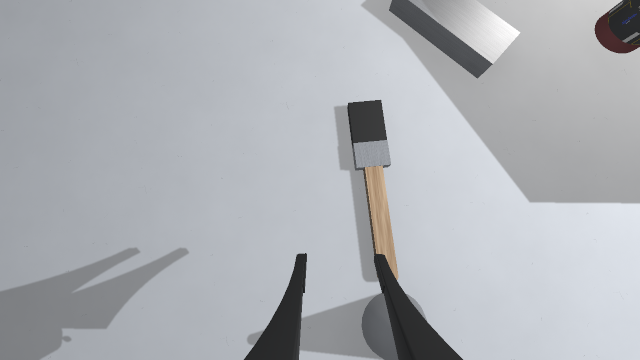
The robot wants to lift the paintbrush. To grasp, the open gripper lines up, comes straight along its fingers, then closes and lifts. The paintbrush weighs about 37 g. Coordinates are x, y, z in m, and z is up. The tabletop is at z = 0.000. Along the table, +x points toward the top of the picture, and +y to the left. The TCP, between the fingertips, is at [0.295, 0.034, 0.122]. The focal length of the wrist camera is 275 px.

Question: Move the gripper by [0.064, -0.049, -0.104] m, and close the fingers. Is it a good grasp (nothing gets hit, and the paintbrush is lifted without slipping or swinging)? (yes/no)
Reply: no
